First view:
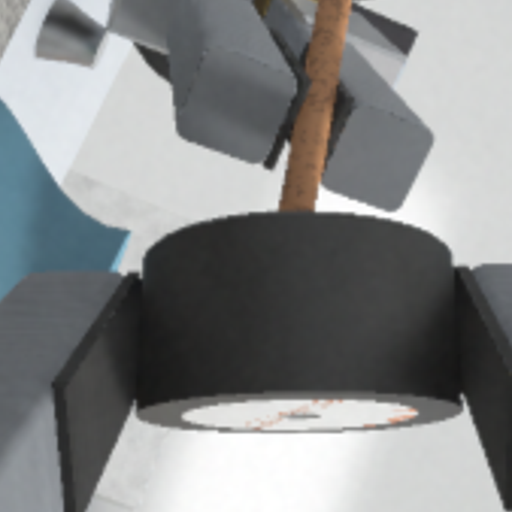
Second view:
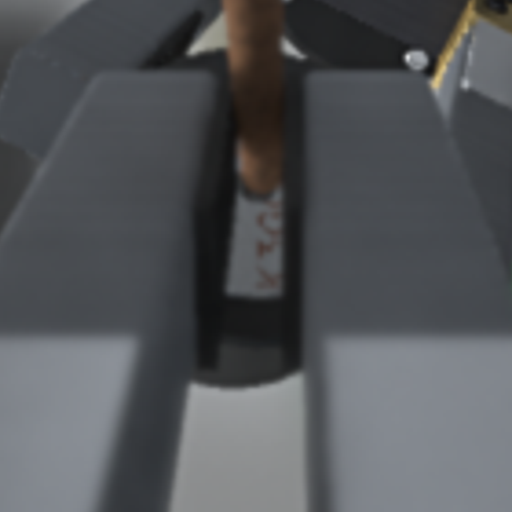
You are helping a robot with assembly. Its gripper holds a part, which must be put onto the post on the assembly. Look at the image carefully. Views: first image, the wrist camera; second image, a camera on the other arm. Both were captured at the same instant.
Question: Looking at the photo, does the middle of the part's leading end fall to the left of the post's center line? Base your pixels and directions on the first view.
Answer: no

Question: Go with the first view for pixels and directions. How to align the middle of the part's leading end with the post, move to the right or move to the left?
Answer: left

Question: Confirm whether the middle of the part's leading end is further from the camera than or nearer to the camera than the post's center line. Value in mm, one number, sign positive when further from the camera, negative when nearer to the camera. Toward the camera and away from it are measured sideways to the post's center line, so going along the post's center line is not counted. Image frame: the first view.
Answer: -1.0

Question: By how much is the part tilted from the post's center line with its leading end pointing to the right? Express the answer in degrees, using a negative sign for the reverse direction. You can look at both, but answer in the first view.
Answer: -10.1

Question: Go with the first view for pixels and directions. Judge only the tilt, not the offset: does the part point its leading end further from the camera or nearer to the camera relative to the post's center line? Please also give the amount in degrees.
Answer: nearer, 6.9°
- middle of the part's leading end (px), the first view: [298, 259]
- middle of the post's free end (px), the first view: [296, 211]
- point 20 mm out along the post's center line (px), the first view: [270, 352]
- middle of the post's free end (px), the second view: [263, 172]
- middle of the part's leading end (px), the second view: [256, 183]
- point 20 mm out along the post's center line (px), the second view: [267, 226]
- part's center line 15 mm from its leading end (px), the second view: [236, 227]
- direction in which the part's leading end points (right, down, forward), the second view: [0.20, -0.53, -0.82]
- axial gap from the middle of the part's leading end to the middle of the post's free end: 7.3 mm
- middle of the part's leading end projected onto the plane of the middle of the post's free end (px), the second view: [254, 161]
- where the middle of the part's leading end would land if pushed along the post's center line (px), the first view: [307, 210]
